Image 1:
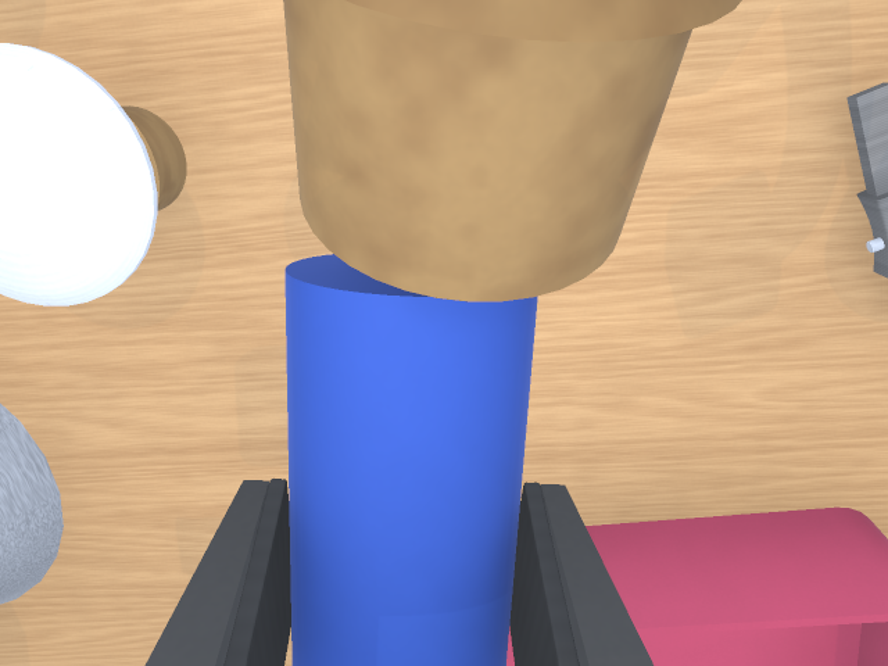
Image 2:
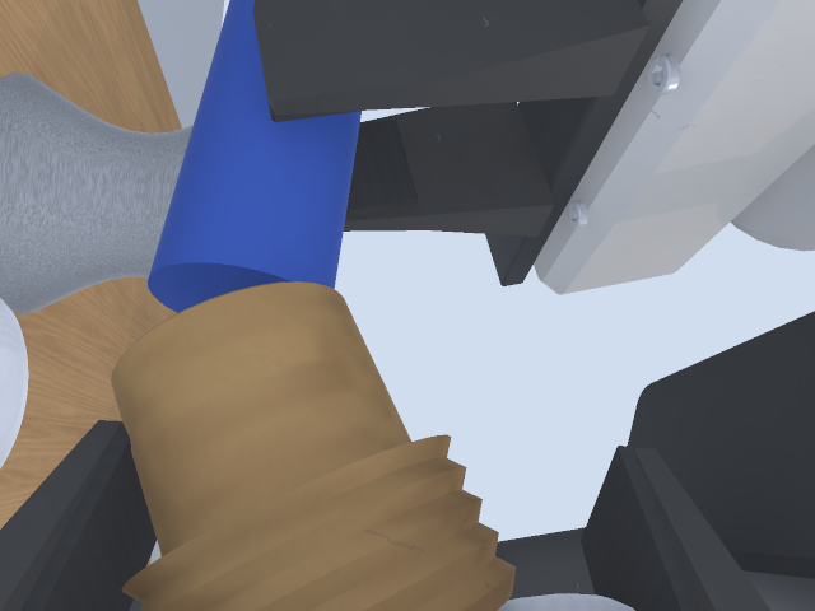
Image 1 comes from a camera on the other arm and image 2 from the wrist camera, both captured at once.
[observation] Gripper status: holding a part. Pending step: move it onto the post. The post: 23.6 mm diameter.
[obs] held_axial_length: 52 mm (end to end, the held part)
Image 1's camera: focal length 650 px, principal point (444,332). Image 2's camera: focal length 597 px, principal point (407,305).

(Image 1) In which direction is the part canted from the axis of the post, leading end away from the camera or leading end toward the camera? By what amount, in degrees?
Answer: away, 30.5°
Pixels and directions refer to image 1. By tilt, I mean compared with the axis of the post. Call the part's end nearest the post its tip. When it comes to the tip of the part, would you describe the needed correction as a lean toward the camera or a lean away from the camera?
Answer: Toward
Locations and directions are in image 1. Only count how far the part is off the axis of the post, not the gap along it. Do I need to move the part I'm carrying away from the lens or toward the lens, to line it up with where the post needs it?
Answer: I need to move it away from the lens.
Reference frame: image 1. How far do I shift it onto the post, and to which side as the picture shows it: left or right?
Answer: 4.2 mm to the left
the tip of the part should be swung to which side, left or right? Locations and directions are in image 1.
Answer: right
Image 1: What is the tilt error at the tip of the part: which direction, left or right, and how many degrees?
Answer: Left, 2.7°
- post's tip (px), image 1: (413,270)
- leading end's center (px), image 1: (462,195)
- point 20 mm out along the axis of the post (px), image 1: (421,41)
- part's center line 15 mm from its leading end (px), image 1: (484,21)
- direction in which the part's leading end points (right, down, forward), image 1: [-0.09, 0.69, 0.71]
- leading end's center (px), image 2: (237,347)
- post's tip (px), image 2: (241,304)
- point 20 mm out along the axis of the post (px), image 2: (207,457)
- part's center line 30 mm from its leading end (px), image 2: (332,593)
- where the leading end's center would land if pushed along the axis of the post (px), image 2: (248,293)
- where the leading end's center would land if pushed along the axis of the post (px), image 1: (458,275)
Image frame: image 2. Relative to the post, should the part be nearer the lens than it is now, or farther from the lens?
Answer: Farther
